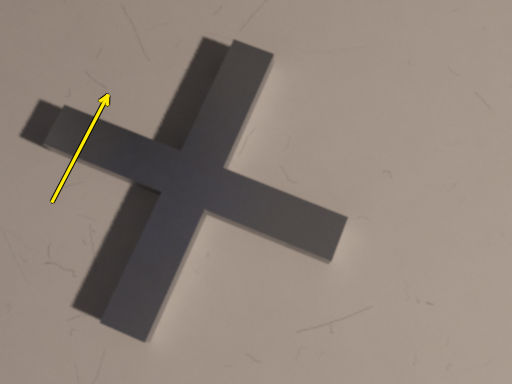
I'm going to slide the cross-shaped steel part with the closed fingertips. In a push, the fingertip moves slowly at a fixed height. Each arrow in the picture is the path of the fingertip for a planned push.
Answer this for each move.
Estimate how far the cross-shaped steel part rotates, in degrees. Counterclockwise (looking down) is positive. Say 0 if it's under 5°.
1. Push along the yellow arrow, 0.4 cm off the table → -27
